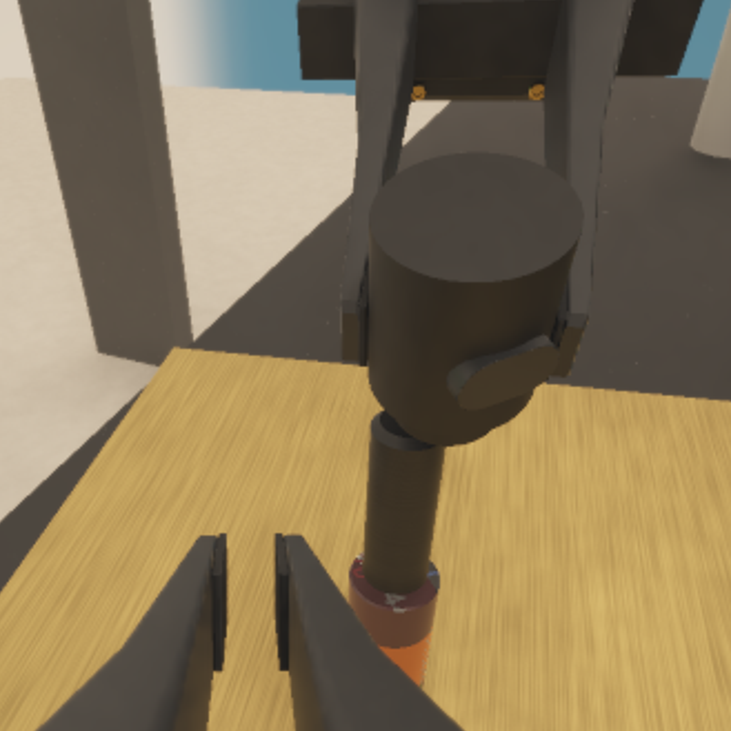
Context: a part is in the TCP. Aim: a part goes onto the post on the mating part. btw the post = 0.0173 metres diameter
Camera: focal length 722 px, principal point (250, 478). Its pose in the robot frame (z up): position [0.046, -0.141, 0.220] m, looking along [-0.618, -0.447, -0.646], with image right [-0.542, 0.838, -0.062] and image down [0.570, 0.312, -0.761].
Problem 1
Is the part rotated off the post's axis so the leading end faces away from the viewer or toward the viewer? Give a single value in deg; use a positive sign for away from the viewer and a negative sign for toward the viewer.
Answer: +16
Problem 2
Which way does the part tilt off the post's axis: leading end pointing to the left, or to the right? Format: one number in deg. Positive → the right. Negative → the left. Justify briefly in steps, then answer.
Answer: Leading end at (445, 404)
30 mm back along its center line: (461, 297)
If it were straight, that would be at (463, 272)
The difference has a component of 0.3 px to the left
At about 5.58 px/mm, that's 0.3 / 5.58 = 0.1 mm
Its top leans asin(0.1 / 30) = 0° that way
Final answer: 0
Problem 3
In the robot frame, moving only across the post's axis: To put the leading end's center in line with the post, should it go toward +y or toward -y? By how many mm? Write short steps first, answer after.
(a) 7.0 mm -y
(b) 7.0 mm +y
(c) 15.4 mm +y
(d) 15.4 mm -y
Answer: Move to the right ≈ -7.2 mm, along [-0.32, 0.95, 0.00]
Move away from the viewer ≈ 0.6 mm, along [-0.95, -0.32, 0.00]
y: -7.2 × 0.95 + 0.6 × -0.32 = -7.0 mm
Final answer: a
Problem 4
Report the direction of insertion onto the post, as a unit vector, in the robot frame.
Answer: [0.00, 0.00, -1.00]
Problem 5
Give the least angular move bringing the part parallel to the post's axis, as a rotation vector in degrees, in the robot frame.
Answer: [5, -15, 0]
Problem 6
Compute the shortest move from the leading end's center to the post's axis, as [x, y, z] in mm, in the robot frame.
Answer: [1.7, -7.1, 0.0]
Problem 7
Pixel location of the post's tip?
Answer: (409, 420)
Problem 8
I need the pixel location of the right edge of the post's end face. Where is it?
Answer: (440, 422)
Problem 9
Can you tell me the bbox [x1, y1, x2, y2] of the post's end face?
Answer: [379, 403, 440, 438]
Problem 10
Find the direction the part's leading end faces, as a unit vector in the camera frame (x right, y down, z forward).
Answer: [0.13, 0.56, 0.82]
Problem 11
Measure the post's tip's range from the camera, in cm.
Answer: 16.6 cm
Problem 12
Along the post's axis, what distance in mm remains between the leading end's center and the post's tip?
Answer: 5.6 mm
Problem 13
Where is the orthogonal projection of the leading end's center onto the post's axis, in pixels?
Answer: (411, 399)
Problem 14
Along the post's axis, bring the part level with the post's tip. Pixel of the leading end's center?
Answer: (442, 424)
